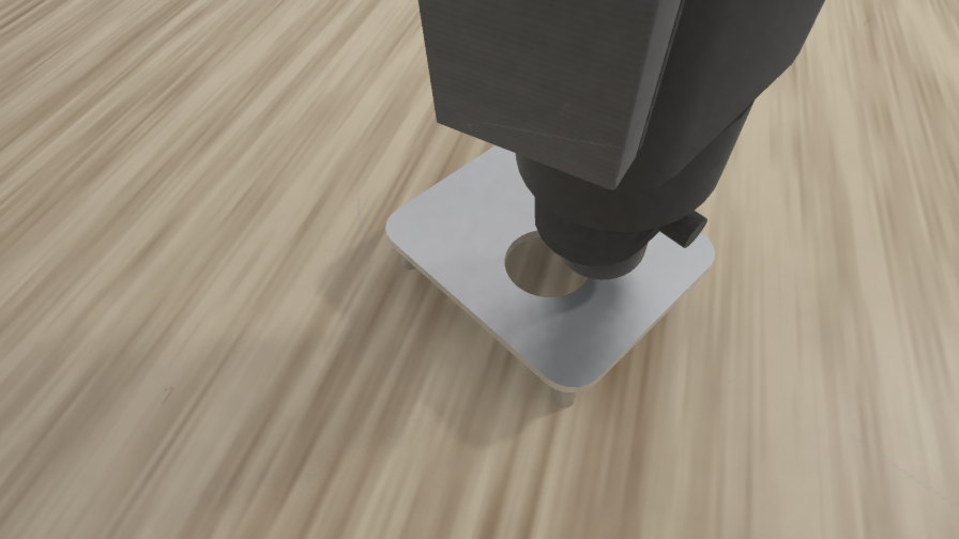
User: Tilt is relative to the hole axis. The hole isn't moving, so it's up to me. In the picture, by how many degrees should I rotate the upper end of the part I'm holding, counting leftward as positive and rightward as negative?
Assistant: -2°
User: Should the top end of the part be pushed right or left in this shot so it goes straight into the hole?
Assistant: Right.
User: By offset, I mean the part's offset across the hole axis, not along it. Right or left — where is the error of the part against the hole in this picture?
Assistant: Right
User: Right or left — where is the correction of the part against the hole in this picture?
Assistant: Left
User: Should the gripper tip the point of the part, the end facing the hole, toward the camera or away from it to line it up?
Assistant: Toward the camera
